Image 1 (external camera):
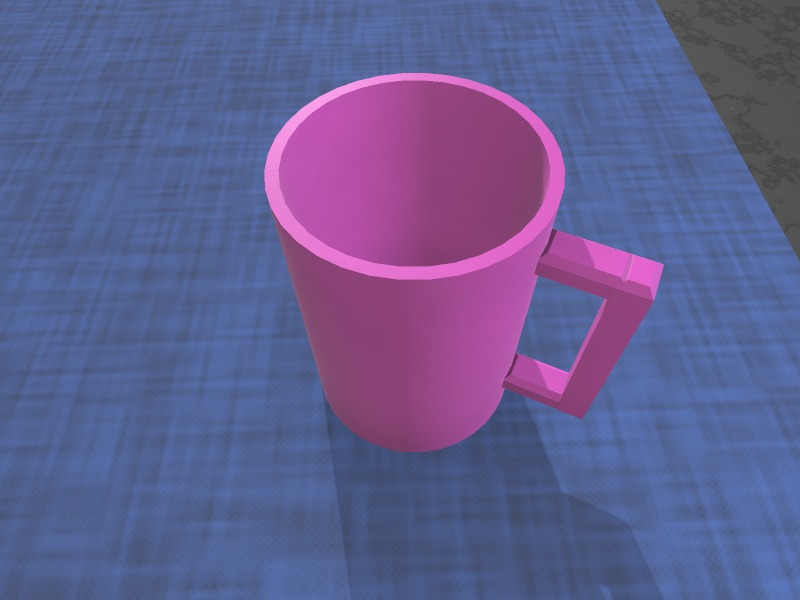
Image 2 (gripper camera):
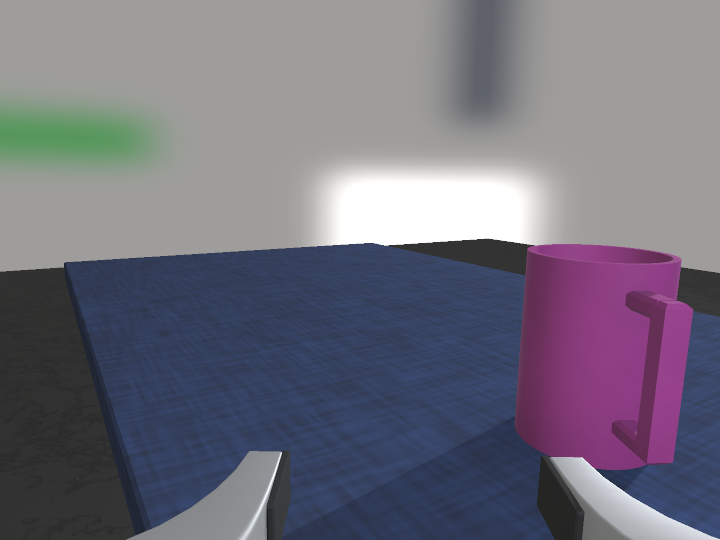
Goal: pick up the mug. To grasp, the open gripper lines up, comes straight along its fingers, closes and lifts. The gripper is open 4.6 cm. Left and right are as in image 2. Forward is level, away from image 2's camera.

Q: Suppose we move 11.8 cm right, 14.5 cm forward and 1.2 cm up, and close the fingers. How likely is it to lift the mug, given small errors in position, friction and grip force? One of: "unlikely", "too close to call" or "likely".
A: too close to call
